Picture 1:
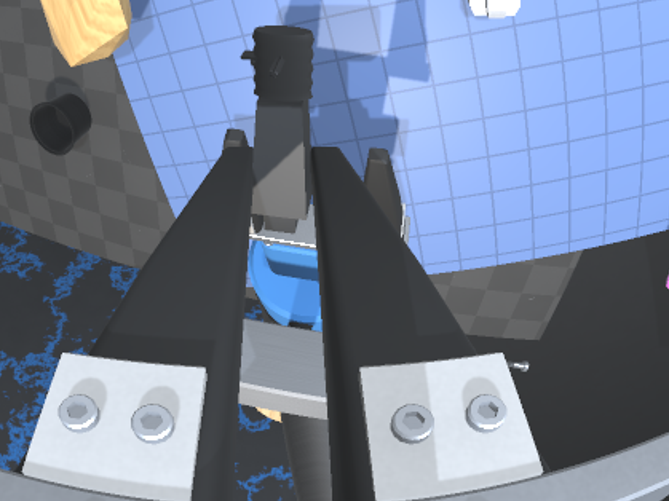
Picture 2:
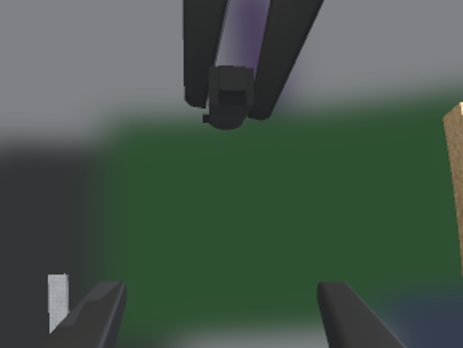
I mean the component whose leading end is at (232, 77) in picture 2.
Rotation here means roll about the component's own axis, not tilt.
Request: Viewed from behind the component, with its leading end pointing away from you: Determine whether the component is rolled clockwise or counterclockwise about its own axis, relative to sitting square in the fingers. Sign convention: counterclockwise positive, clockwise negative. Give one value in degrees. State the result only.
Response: -11

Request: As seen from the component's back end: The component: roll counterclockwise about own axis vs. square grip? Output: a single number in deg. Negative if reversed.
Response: -11
